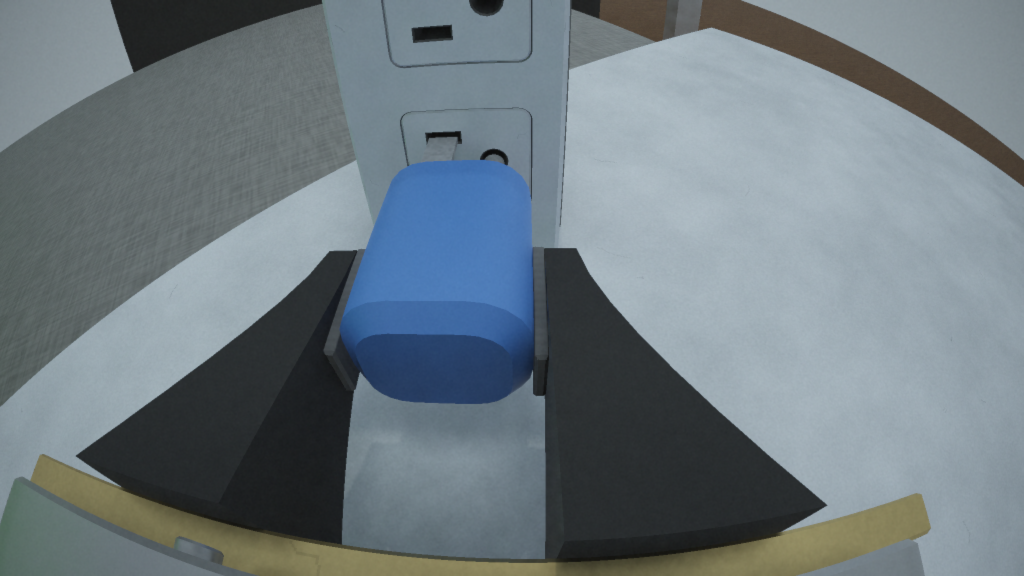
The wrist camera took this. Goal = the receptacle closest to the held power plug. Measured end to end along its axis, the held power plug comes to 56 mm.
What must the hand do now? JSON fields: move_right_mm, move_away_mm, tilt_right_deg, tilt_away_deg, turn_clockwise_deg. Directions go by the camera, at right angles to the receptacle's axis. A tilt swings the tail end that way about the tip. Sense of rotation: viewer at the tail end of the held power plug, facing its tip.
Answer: {"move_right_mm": -0.1, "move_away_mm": -0.2, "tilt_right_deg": 0, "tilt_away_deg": 0, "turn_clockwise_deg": 0}
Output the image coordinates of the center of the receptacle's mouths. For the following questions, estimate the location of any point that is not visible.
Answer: [468, 161]
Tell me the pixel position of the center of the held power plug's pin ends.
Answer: [468, 162]
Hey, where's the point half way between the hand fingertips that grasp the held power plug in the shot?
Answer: [451, 268]
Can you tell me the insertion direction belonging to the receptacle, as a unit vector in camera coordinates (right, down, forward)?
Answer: [0.02, -0.73, 0.68]
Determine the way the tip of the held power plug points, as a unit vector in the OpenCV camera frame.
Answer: [0.02, -0.73, 0.68]
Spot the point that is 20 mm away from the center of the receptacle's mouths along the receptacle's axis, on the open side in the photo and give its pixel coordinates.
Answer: [459, 214]
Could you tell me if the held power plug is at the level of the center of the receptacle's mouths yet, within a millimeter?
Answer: yes
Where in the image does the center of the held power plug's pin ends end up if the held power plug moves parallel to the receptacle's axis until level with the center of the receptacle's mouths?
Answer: [468, 162]
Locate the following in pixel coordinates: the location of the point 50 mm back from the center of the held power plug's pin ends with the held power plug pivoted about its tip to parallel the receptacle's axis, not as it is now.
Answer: [439, 340]
